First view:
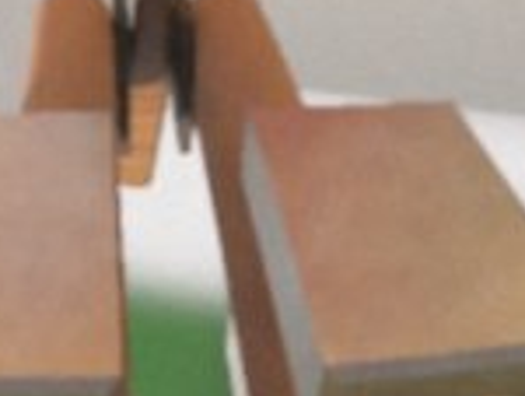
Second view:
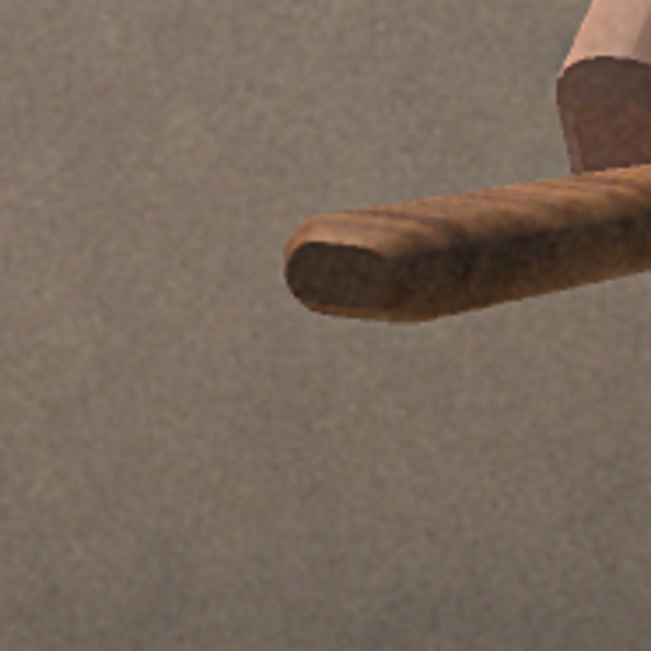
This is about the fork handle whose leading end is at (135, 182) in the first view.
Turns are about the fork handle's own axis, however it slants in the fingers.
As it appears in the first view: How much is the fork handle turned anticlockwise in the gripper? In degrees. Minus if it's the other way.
-5
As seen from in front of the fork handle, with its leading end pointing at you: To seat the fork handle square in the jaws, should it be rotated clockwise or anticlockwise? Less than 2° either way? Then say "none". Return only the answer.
Clockwise
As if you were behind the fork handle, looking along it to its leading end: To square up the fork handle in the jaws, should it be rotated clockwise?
No
